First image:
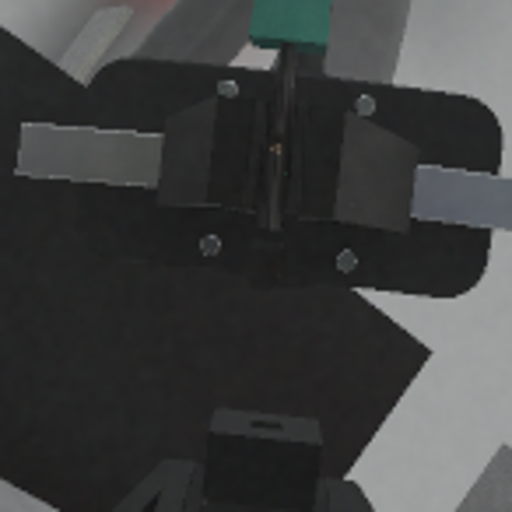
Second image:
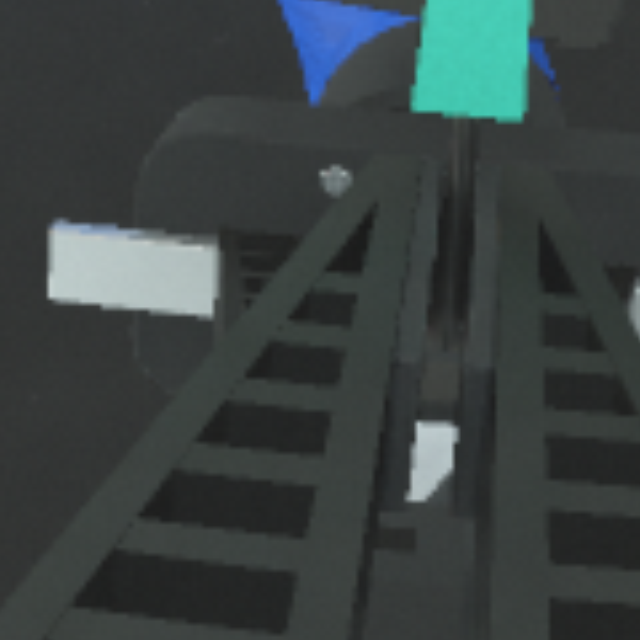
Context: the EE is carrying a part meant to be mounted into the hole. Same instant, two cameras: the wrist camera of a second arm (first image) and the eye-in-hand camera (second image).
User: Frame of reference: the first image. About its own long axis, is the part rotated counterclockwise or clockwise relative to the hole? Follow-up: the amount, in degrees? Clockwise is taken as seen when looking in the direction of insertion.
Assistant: Can't tell exactly from this view: probably between 33° clockwise and 22° counterclockwise. I'd look again from closer, or from another side.
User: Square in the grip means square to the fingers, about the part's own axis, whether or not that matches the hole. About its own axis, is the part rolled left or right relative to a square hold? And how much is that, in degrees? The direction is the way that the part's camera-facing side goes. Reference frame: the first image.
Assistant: Hard to tell from this view: somewhere between 38° left and 17° right. A closer look or another angle would help.
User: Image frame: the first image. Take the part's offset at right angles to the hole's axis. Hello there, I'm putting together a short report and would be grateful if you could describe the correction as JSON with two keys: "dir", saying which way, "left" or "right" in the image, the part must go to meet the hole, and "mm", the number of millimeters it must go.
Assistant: {"dir": "right", "mm": 3}
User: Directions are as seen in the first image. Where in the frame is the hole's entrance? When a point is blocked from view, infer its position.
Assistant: (266,425)
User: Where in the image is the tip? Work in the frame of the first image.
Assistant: (261,289)
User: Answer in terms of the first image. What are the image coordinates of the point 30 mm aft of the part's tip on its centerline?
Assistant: (287,56)
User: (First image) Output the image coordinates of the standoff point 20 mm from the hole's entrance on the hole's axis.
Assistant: (284,273)
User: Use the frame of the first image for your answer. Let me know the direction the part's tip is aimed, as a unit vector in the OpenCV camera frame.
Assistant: [-0.11, 0.97, 0.20]
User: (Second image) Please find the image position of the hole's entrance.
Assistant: (396,539)
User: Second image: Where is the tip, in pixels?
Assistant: (438,396)
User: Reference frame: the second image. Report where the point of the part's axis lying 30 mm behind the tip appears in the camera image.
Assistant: (467,110)
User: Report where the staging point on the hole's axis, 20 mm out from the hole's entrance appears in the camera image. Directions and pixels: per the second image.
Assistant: (412,373)
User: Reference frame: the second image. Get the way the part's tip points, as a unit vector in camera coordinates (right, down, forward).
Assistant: [-0.09, 0.93, 0.35]
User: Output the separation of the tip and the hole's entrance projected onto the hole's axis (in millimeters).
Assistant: 18 mm
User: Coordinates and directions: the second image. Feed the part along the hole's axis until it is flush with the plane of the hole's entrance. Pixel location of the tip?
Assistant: (422,541)
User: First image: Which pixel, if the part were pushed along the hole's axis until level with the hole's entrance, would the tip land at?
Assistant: (245,422)
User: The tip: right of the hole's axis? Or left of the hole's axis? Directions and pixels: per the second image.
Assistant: right
